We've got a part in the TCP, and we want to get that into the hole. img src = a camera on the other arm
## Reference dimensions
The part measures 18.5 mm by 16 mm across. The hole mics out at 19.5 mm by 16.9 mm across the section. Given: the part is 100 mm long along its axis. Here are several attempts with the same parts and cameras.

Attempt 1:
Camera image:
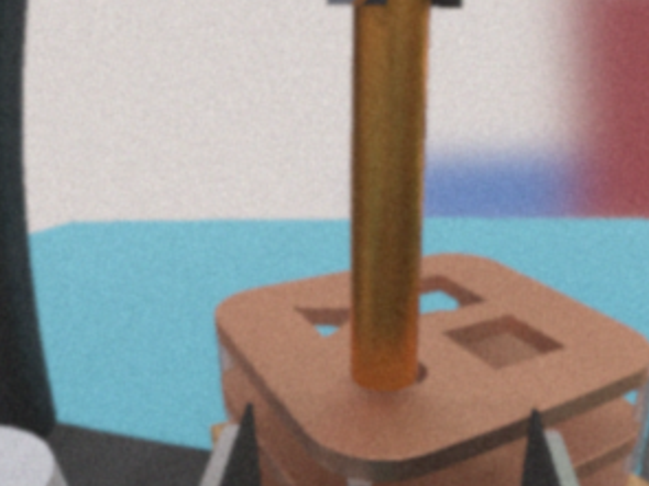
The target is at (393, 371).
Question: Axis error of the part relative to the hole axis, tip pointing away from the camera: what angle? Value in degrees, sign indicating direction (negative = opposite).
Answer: 0

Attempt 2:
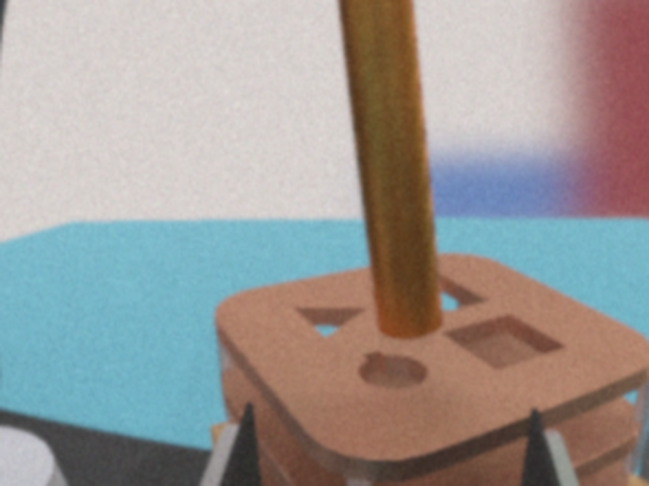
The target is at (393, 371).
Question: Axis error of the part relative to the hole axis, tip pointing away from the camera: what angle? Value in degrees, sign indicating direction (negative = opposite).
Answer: +2

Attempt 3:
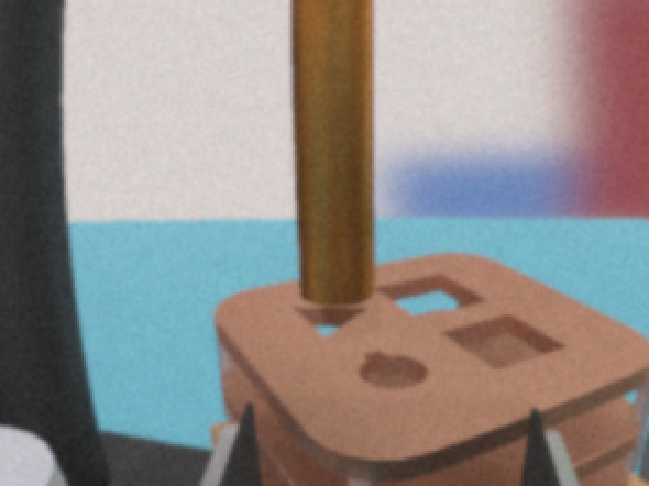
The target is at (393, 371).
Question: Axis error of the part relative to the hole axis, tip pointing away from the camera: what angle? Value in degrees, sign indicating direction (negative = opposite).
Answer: +1

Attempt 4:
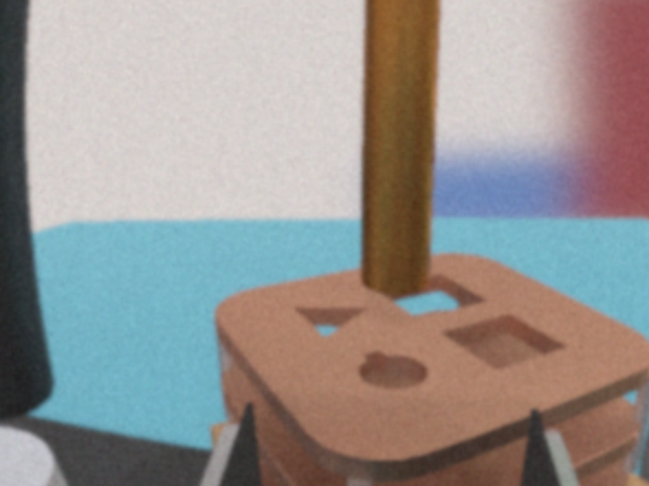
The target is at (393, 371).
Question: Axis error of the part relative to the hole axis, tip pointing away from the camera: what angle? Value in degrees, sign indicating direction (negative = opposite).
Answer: 0

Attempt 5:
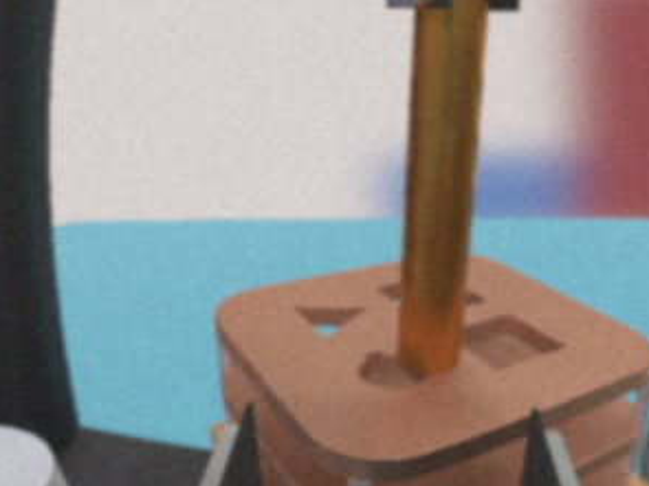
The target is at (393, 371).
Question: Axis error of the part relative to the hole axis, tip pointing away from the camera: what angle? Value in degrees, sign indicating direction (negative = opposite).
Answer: +3

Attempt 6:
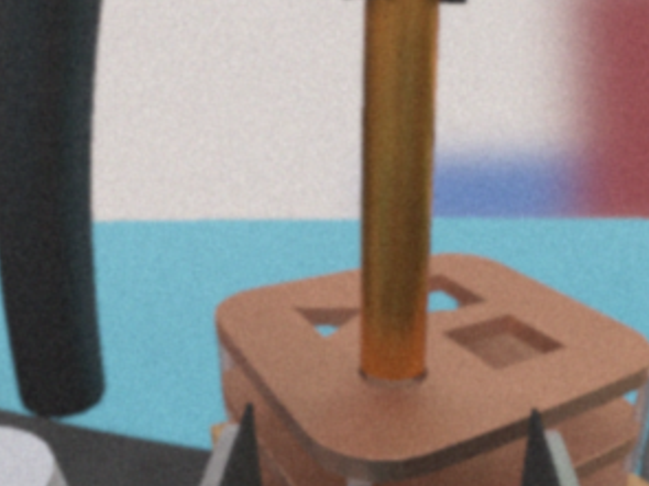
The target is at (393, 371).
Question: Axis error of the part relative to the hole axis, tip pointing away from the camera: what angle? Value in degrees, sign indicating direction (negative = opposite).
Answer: 0
